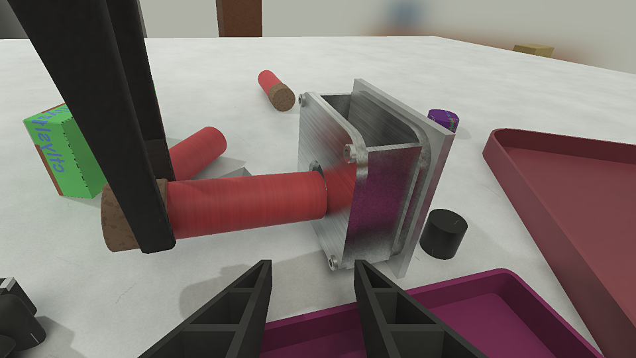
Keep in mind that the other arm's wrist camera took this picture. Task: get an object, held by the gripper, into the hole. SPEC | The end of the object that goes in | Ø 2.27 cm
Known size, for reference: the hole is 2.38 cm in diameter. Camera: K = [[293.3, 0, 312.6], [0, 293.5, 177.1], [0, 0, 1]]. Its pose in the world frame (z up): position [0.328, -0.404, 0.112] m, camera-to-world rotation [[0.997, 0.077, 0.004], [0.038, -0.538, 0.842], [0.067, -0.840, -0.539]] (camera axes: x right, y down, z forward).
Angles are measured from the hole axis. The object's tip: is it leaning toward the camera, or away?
away
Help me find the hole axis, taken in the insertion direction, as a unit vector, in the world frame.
[0.93, 0.36, 0.00]
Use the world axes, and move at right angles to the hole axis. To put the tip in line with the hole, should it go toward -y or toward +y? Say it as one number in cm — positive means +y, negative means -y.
0.36
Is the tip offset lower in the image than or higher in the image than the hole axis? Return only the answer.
lower
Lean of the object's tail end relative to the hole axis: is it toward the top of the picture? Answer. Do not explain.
yes
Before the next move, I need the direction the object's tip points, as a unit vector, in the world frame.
[0.91, 0.40, -0.08]
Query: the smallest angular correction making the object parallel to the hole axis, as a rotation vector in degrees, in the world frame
[2, -4, -3]
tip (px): [316, 194]
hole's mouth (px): [316, 187]
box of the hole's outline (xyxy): [309, 162, 325, 212]
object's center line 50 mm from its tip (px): [204, 207]
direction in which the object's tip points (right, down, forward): [0.92, -0.08, 0.38]
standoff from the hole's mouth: 0.11 cm
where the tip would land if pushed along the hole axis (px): [319, 194]
